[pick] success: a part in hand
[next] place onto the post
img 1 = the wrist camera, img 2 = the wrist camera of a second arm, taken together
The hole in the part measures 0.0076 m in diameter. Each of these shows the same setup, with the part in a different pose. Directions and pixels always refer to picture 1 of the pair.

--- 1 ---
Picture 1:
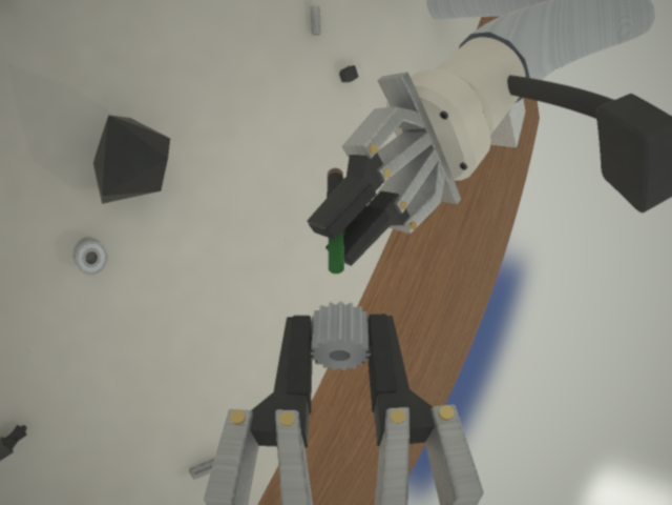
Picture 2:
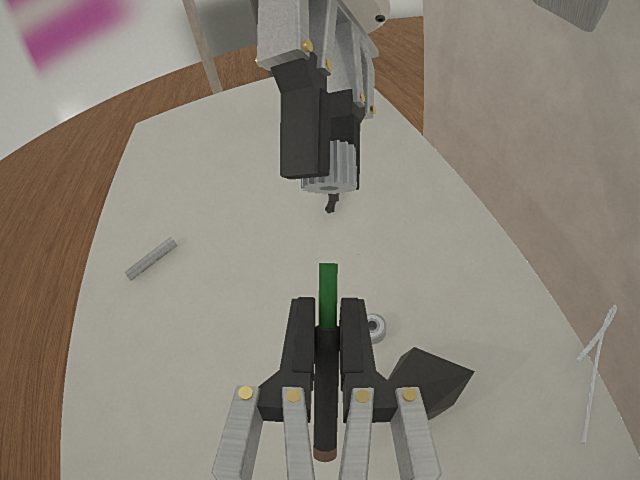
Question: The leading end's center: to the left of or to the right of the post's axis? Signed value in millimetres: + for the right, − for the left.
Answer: 1.4
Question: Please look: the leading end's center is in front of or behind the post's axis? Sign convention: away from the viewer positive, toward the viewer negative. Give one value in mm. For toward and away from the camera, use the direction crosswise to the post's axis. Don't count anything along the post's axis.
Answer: -0.5
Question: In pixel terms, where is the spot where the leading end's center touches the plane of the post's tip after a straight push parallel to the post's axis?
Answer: [339, 267]
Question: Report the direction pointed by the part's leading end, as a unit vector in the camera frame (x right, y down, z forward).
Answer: [0.02, -0.68, 0.73]

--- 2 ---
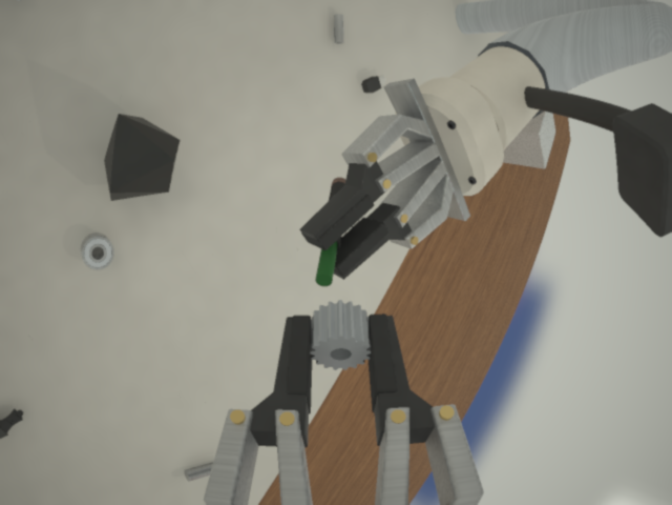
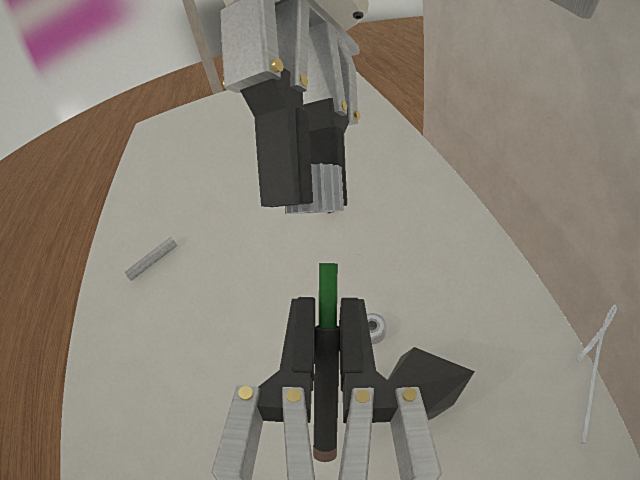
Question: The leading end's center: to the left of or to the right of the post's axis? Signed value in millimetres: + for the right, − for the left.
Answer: 8.5
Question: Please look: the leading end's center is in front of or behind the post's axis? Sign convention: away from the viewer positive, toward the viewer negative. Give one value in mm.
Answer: 0.9
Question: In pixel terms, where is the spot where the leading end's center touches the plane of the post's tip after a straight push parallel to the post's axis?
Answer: [343, 284]
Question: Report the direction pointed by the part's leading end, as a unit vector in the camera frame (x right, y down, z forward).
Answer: [-0.01, -0.64, 0.77]
